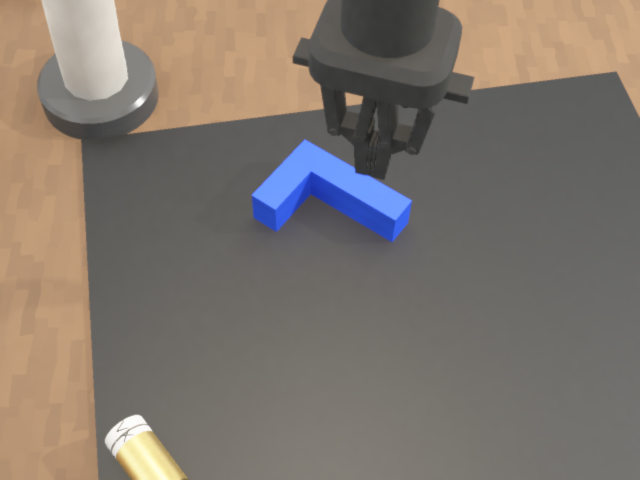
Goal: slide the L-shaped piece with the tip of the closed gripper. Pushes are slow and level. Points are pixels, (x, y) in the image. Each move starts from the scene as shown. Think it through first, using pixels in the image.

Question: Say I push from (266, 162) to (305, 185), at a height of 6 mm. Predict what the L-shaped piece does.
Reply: Center of mass: (327, 191)
The line of the push goes through the center of mass.
That leaves almost no lever to turn it.
Answer: It slides along with almost no turn.

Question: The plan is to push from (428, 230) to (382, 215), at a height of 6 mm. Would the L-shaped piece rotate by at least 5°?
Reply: Center of mass: (327, 191)
Looking along the push, its line passes 1 mm right of the center of mass.
That leaves almost no lever to turn it.
Answer: No

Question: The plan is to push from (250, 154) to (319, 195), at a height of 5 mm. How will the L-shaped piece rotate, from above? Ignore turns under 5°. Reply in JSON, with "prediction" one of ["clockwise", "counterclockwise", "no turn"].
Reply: Center of mass: (327, 191)
Looking along the push, its line passes 1 mm right of the center of mass.
That leaves almost no lever to turn it.
Answer: {"prediction": "no turn"}
